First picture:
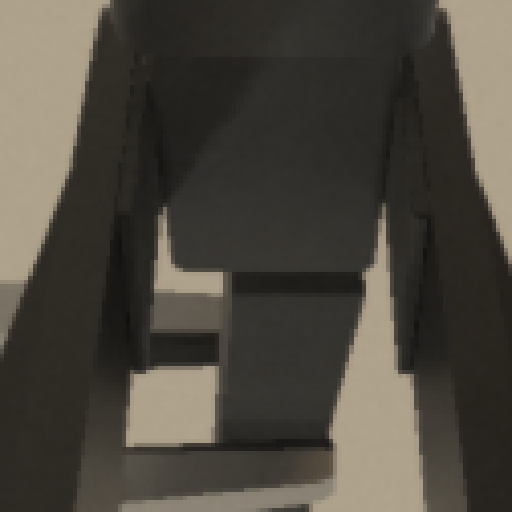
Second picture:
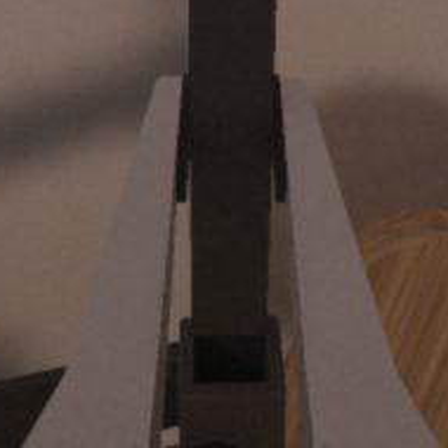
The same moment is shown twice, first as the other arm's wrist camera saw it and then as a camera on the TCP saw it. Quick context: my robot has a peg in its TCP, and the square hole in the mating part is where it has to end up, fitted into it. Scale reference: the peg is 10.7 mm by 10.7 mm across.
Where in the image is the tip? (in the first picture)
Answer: (296, 235)
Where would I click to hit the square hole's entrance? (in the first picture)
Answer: (273, 187)
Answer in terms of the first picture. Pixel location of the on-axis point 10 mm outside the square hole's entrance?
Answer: (272, 250)
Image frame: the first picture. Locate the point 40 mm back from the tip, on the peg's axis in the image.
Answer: (268, 421)
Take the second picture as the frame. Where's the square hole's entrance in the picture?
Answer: (230, 353)
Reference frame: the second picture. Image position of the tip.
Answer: (229, 305)
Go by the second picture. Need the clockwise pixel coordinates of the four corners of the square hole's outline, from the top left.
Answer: (193, 325), (265, 323), (270, 382), (193, 384)
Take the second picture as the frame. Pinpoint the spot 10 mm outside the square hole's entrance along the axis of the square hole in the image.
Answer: (230, 299)
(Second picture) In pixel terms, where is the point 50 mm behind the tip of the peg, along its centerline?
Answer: (232, 14)
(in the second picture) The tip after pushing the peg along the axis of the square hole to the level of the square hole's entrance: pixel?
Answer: (229, 343)
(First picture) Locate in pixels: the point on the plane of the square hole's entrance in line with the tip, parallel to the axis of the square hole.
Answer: (297, 189)
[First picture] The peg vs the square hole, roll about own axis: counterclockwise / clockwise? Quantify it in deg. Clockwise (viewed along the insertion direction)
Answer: Clockwise, 2.1°
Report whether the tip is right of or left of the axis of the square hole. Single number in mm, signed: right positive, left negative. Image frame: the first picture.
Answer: 1.9
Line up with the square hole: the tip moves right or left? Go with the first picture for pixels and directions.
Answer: Left
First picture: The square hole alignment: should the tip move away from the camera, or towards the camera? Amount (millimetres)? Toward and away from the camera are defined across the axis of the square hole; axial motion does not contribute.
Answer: Away, 0.2 mm
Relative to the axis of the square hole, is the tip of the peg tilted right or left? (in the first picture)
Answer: Right
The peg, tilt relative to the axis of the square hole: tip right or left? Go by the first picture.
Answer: Right
